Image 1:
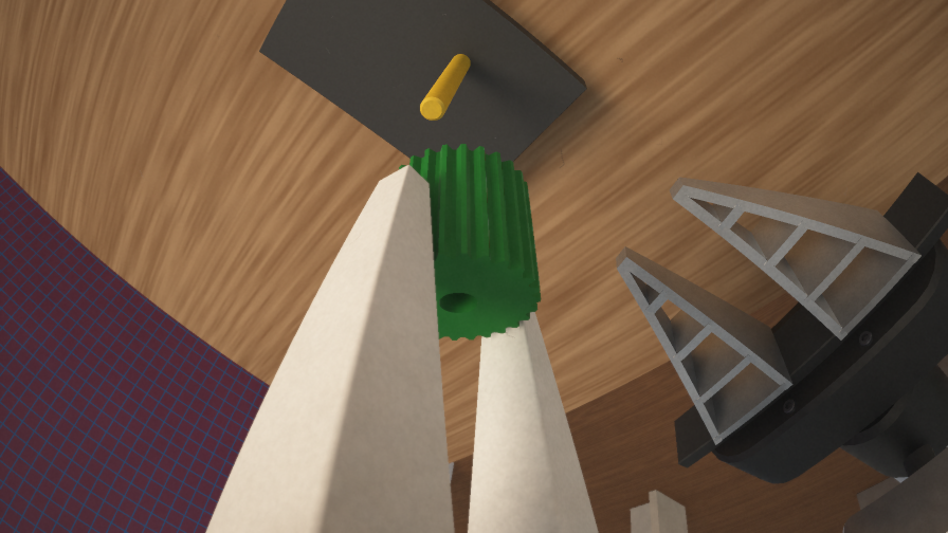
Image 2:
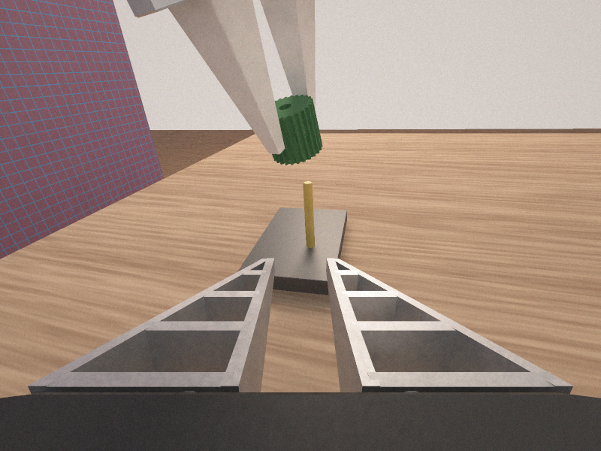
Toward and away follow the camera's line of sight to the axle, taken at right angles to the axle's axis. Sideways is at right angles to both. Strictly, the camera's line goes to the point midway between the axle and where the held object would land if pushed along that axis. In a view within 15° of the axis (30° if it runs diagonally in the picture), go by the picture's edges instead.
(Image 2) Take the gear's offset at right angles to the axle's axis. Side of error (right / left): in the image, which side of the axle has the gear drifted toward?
Left
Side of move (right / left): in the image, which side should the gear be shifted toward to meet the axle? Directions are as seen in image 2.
Right
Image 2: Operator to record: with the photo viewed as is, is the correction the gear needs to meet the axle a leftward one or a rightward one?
Rightward
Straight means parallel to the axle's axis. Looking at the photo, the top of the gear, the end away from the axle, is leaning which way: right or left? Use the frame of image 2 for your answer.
left
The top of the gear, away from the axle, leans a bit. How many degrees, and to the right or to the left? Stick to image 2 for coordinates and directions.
11° to the left
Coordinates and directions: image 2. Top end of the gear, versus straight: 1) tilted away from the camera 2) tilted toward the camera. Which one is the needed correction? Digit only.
1
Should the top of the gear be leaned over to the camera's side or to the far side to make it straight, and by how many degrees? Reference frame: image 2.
To the far side, 14 degrees.
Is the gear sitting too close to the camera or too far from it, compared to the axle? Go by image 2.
Too close
